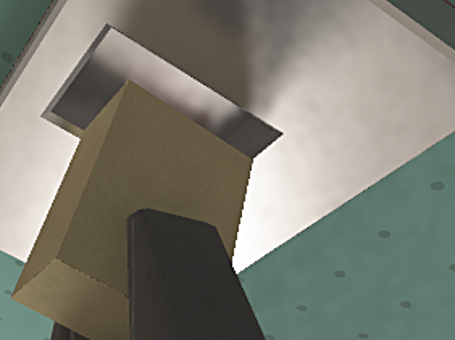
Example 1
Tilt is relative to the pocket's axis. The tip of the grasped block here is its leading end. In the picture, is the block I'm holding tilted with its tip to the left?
No
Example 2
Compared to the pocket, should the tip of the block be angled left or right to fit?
Left.
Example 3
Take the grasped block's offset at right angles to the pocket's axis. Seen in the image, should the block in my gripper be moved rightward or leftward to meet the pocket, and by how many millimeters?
Leftward, 3 mm
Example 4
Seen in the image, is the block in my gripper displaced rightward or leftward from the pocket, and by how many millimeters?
Rightward, 3 mm
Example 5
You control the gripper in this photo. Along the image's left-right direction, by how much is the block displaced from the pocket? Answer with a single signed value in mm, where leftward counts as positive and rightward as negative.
-3 mm
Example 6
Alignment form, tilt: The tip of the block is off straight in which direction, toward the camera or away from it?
The tip is off straight by 2° toward the camera.
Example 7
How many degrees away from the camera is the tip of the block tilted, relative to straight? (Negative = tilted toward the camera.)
-2°
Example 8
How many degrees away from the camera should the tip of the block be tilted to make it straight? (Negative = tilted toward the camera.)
2°
